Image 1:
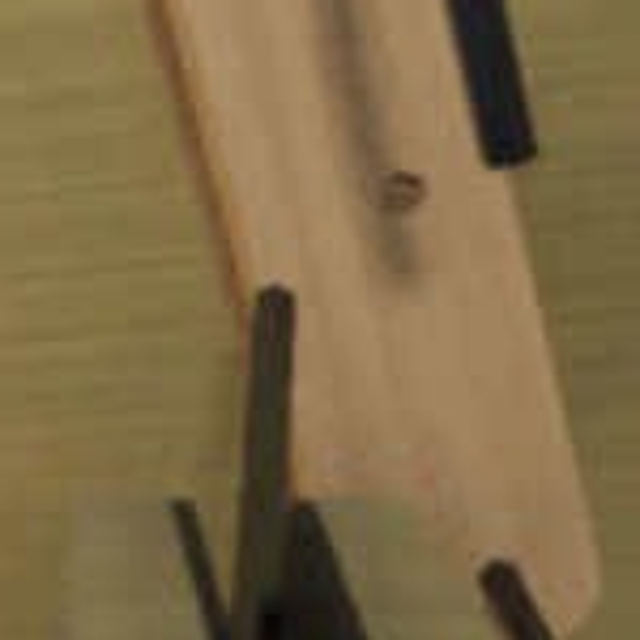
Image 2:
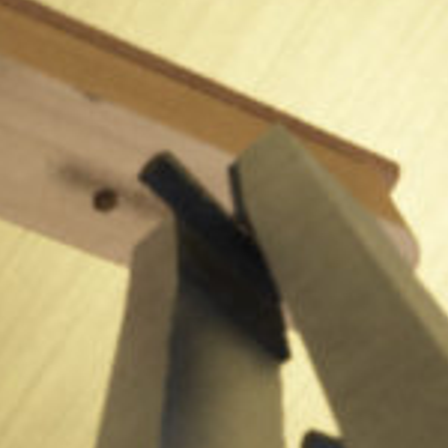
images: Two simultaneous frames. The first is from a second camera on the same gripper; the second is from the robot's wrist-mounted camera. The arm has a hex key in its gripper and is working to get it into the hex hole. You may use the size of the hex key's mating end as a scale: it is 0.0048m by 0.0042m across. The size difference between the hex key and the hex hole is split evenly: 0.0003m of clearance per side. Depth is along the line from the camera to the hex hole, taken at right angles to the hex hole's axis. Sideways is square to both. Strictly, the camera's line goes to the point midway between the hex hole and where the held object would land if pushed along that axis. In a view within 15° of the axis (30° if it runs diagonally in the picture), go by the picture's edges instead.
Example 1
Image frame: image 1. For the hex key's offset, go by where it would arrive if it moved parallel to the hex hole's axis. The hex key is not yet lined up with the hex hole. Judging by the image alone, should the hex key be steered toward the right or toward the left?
Toward the right
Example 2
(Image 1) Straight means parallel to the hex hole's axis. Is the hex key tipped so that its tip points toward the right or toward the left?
Its tip points toward the right.
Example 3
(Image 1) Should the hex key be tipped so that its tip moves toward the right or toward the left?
Its tip should move toward the left.
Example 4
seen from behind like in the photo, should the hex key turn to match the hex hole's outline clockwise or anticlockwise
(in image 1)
anticlockwise
